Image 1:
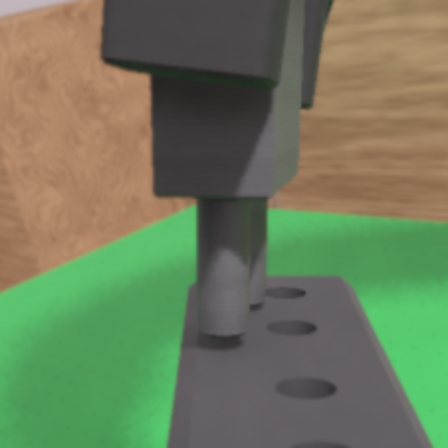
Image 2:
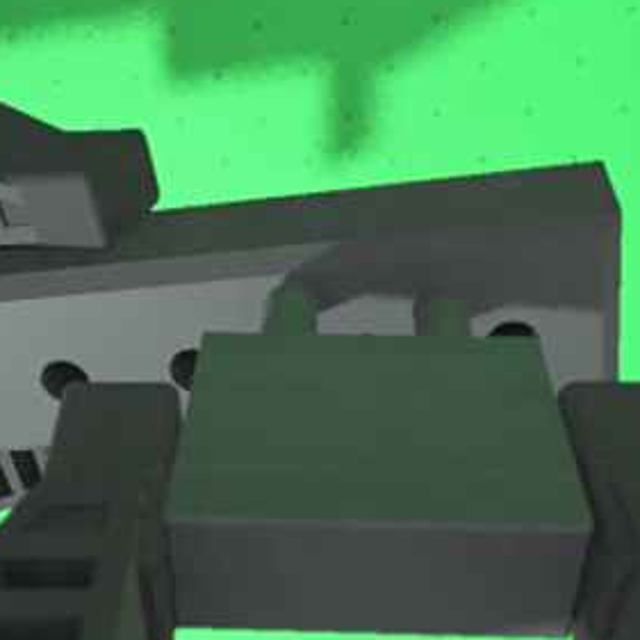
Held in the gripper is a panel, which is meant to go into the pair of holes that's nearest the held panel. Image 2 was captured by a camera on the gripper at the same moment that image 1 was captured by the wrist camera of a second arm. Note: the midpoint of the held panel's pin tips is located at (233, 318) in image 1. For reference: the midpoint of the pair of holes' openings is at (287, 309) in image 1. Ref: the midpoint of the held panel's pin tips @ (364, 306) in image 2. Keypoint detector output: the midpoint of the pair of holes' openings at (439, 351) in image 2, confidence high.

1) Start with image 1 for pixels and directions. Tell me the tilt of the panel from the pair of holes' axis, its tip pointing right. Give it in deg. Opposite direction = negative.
0
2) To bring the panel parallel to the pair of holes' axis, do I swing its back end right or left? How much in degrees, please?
0 deg
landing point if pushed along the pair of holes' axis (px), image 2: (365, 301)
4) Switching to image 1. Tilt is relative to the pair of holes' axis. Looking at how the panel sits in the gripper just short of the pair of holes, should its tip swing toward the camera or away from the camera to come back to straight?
Its tip should swing 4° away from the camera.
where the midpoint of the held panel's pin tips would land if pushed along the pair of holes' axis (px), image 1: (233, 326)
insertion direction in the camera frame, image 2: [0.10, -0.58, 0.81]
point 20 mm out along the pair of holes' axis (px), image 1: (293, 152)
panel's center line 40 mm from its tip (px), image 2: (372, 551)
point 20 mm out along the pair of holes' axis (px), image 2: (442, 456)
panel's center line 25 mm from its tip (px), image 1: (235, 103)
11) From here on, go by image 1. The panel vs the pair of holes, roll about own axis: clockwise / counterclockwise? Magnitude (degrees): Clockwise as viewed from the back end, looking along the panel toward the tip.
clockwise, 9 deg
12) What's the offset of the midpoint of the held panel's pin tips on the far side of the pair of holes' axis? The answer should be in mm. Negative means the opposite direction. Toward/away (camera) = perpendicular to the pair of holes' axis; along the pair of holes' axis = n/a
-8.2
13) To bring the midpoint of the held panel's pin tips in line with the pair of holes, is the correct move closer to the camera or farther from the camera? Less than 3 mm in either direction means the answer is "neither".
farther
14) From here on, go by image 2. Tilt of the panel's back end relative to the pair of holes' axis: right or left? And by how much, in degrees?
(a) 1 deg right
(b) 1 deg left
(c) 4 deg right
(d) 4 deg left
c
